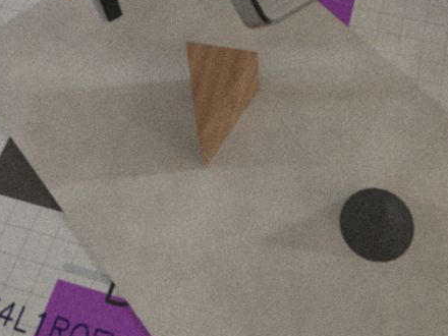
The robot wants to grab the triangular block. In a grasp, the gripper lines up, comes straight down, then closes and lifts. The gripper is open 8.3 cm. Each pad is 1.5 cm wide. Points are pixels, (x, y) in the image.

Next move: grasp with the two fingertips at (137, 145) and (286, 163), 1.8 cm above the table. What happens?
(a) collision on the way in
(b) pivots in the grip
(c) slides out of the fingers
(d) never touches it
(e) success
e
